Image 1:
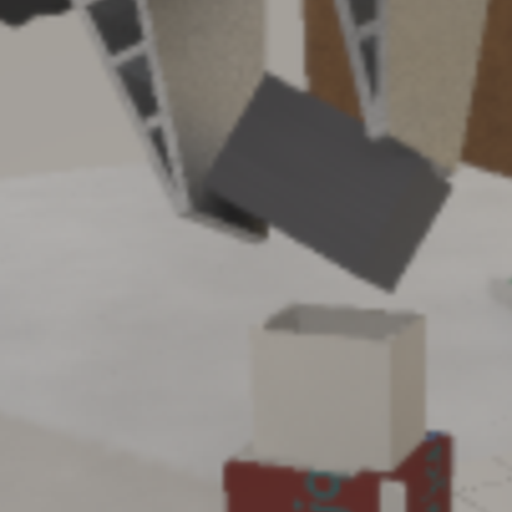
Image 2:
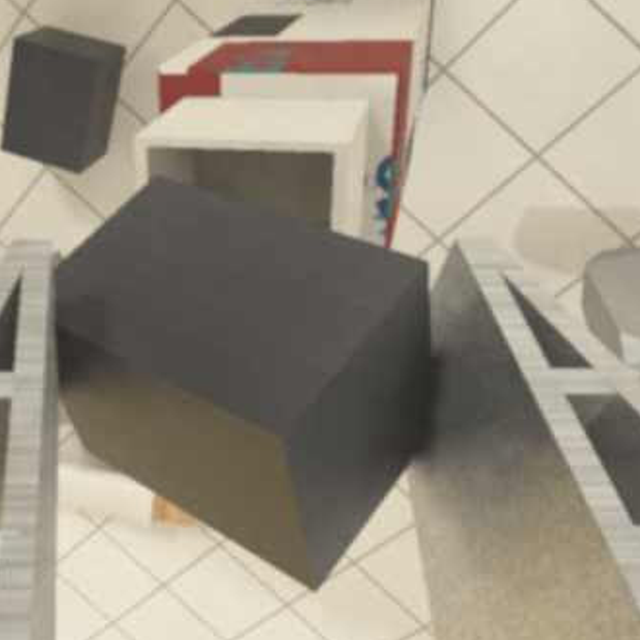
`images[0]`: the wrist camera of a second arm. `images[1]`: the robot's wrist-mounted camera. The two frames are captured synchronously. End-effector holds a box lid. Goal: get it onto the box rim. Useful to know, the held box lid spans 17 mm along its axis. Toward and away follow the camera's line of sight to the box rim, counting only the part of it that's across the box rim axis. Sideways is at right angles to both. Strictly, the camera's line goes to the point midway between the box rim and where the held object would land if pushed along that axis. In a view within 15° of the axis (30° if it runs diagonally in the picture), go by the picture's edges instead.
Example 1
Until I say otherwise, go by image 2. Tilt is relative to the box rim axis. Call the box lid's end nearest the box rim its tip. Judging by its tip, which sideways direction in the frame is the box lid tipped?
Right
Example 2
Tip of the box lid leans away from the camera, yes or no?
No
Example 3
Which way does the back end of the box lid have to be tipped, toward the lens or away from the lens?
Toward the lens
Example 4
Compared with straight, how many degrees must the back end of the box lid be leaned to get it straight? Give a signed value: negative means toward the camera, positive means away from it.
-32°
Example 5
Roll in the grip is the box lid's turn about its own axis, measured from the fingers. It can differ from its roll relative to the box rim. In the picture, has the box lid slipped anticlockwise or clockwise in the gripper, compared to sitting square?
anticlockwise
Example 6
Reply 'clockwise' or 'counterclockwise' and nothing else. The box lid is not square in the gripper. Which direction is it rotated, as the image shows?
counterclockwise
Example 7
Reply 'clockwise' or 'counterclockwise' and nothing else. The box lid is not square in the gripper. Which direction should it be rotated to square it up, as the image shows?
clockwise
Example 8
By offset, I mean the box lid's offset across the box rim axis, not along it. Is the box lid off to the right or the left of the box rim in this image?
The right
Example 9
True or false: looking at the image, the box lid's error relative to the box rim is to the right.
True
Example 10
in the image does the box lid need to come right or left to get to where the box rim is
left
